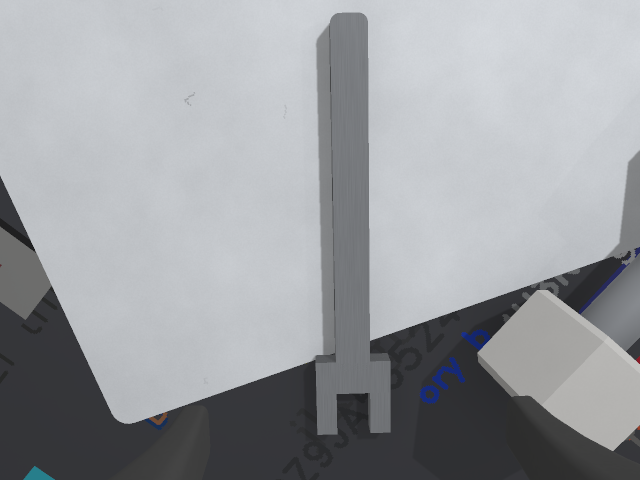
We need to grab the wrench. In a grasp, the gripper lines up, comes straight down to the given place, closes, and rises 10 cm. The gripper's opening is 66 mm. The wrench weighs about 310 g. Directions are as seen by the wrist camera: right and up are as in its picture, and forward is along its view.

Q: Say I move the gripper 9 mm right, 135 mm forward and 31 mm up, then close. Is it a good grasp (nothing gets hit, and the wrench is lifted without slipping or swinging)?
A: No
